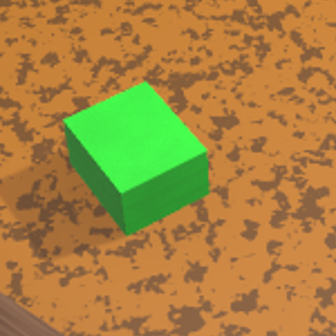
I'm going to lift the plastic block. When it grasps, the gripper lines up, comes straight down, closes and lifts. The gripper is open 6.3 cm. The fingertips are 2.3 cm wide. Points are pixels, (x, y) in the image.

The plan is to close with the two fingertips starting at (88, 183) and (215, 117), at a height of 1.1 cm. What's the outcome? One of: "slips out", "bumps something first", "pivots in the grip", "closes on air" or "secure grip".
secure grip
